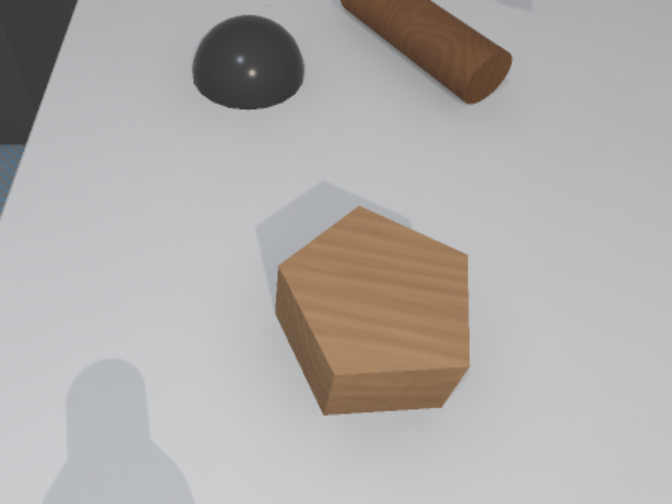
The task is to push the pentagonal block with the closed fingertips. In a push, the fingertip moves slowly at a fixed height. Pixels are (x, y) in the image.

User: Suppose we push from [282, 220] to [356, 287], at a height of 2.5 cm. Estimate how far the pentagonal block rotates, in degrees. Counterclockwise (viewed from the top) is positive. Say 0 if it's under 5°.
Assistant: 0
